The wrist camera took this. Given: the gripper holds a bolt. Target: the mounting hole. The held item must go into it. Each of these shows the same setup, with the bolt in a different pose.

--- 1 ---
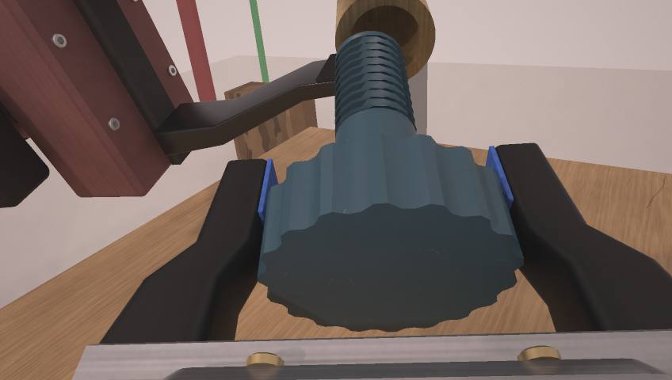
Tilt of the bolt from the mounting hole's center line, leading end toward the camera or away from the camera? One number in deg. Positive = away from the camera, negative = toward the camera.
-9
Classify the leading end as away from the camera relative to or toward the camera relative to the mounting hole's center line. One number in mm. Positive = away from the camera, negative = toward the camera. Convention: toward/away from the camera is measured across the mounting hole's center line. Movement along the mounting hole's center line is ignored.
3.4
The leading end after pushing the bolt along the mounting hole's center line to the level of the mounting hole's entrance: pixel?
[368, 55]
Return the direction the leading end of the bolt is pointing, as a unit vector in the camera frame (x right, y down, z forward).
[0.00, -0.77, 0.64]

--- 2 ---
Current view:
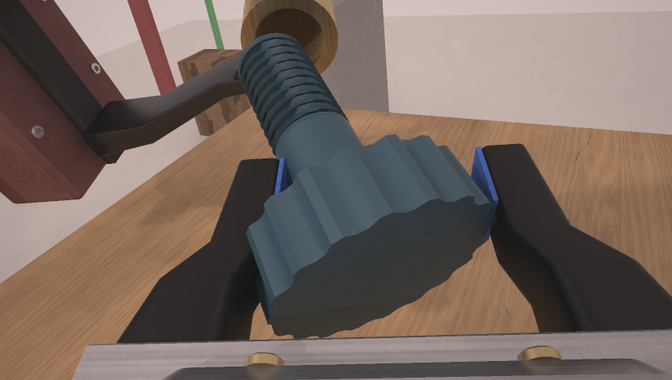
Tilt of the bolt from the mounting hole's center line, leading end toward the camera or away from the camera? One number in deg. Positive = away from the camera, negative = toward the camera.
-5
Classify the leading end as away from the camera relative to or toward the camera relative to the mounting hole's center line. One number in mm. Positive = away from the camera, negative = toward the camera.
1.2
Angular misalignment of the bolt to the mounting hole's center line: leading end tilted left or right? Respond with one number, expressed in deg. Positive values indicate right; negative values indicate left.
-19
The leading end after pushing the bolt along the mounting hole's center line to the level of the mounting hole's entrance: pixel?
[271, 45]
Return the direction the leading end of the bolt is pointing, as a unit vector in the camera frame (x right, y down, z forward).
[-0.39, -0.74, 0.54]

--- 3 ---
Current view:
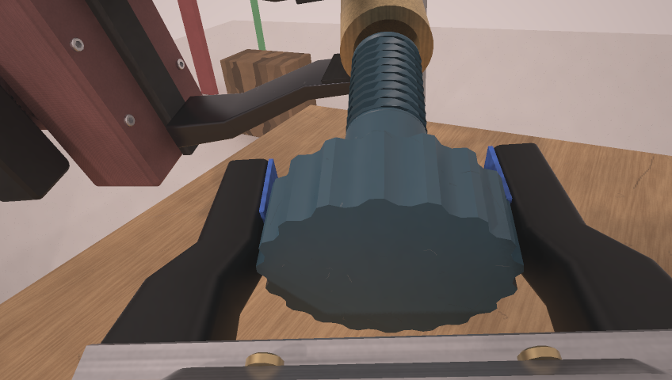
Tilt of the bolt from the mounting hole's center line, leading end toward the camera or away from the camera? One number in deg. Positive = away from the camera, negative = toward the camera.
-3
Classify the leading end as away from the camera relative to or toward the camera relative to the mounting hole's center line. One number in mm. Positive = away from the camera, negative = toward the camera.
-2.6
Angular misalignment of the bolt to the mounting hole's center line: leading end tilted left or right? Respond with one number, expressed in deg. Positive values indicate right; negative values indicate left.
4
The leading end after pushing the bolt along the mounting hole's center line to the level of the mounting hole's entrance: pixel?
[383, 43]
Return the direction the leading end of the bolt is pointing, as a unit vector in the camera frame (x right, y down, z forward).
[0.08, -0.76, 0.64]

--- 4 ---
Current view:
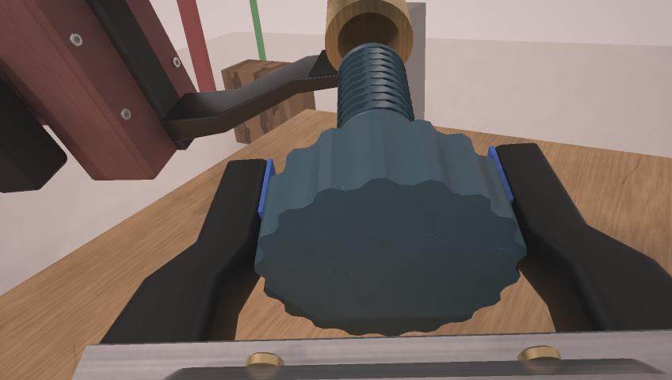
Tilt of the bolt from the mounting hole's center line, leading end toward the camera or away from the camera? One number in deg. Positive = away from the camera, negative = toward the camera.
0
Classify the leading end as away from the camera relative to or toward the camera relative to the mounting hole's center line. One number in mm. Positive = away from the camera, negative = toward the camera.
0.0
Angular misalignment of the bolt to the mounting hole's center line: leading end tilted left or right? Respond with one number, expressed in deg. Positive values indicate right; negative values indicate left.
0
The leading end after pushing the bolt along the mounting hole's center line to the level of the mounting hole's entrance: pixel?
[368, 43]
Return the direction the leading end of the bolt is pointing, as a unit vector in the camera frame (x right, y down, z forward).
[0.02, -0.71, 0.71]

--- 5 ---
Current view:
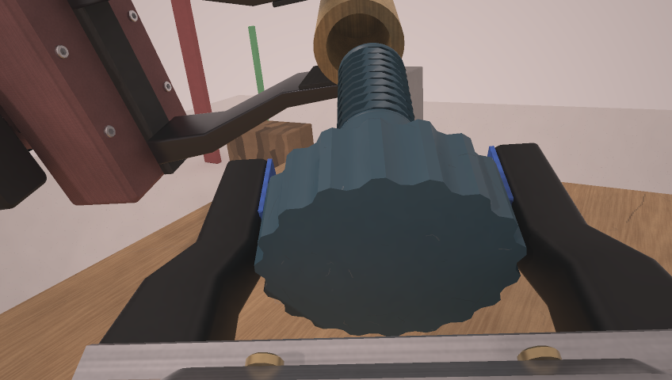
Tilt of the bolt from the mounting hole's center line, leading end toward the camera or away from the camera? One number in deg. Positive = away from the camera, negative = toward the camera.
-8
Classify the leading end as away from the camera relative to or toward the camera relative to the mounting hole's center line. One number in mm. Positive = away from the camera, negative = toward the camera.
3.4
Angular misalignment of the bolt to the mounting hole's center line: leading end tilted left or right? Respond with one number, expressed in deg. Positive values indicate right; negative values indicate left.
1
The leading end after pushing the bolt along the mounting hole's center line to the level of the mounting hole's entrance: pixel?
[369, 56]
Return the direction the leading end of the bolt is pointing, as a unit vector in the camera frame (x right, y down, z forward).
[0.02, -0.71, 0.71]

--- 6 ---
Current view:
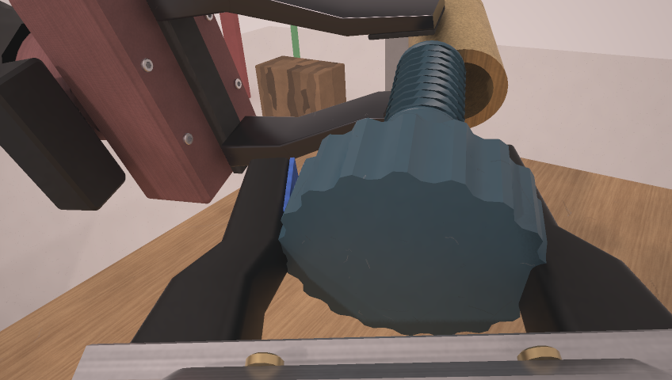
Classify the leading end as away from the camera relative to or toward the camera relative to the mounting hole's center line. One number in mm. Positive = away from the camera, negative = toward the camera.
-9.9
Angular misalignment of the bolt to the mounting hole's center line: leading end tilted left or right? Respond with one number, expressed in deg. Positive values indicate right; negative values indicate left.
7
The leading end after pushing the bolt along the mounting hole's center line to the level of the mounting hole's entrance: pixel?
[430, 68]
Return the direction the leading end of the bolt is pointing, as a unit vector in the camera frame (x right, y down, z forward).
[0.22, -0.70, 0.68]

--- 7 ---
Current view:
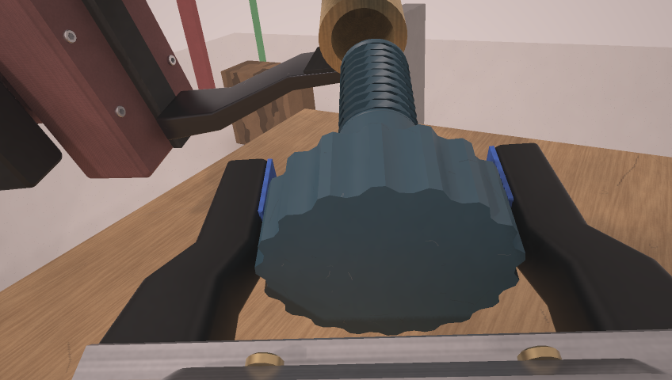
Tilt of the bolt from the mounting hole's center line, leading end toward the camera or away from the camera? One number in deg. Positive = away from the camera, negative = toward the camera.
-2
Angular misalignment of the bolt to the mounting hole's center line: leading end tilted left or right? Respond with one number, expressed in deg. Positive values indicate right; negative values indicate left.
1
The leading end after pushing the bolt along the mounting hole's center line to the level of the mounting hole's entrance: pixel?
[371, 38]
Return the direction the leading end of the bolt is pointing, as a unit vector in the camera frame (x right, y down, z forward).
[0.03, -0.73, 0.68]

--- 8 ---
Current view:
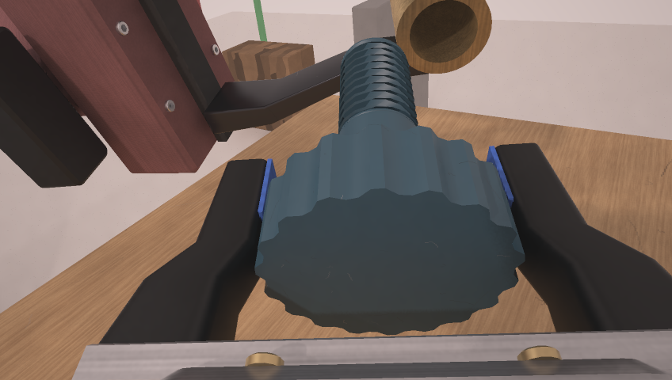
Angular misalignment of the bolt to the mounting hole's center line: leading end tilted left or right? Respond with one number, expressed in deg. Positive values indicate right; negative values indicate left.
1
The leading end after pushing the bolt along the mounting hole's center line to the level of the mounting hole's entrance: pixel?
[372, 44]
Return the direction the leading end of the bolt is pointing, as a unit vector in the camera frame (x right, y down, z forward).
[0.03, -0.73, 0.68]
